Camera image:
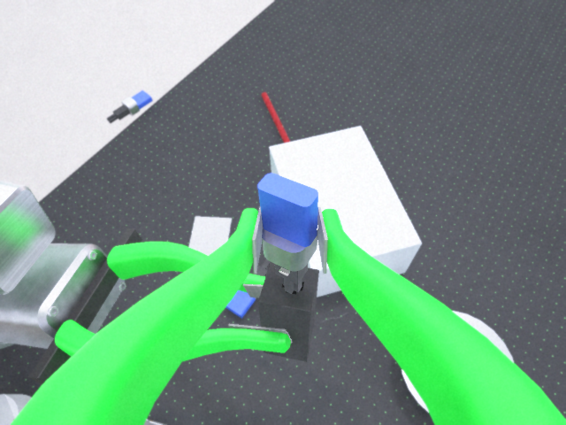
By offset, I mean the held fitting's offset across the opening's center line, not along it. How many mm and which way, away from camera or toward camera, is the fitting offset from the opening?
1.4 mm toward the camera.
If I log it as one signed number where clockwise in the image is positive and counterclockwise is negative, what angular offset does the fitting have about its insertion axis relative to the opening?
17.9°
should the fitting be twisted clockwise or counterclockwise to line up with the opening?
counterclockwise
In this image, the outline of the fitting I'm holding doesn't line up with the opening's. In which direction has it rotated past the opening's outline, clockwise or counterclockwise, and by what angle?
Clockwise, 17.9°.
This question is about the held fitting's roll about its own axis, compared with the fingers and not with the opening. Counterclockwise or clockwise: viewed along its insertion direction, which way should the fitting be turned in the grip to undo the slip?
It should be turned counterclockwise in the grip.
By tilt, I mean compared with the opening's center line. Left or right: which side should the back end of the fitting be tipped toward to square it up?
Right
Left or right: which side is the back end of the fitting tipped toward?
Left
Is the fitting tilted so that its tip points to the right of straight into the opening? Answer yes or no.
yes
